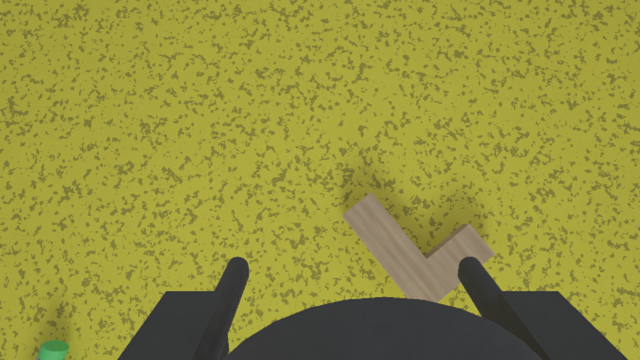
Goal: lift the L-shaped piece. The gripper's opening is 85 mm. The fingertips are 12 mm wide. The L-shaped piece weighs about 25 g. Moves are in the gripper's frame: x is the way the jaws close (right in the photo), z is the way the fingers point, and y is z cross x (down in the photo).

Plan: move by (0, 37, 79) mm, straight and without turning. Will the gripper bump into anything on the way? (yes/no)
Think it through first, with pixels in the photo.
Path of the gripper's tip: (352, 269) to (343, 255)
Height above the table: 114 mm to 27 mm
Nothing is in the way.
Answer: no

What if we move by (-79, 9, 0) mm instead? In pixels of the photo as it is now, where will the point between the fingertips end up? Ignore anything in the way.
(163, 287)

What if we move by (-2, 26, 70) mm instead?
(341, 246)
